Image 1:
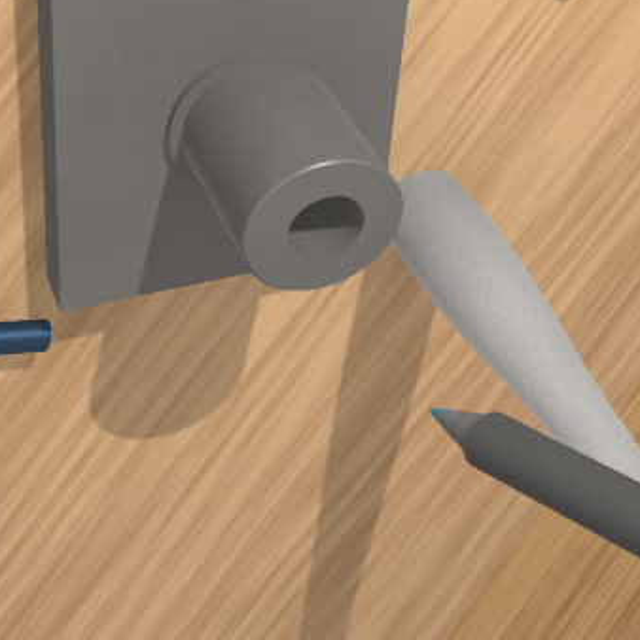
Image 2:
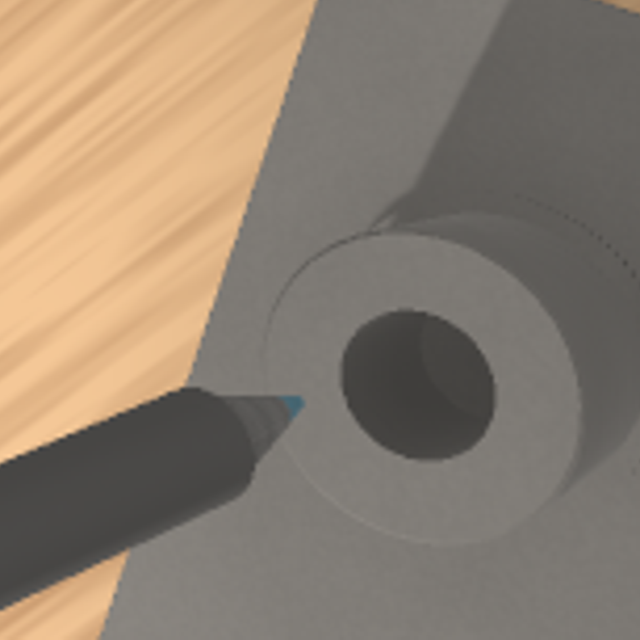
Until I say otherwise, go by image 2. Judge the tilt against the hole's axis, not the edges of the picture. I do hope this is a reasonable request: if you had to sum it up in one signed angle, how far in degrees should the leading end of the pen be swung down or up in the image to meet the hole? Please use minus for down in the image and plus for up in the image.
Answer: -10°
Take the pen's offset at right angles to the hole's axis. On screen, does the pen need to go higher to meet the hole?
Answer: No
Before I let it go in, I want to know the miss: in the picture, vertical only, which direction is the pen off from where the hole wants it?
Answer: Up
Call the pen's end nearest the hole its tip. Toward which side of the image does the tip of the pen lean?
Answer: Right
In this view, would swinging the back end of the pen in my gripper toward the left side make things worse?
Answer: Yes
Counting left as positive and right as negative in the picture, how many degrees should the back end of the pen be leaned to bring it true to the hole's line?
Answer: -19°
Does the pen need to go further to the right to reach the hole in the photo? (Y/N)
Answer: N
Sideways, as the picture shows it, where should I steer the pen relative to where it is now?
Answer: Further left
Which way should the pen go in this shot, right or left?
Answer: It should go left.
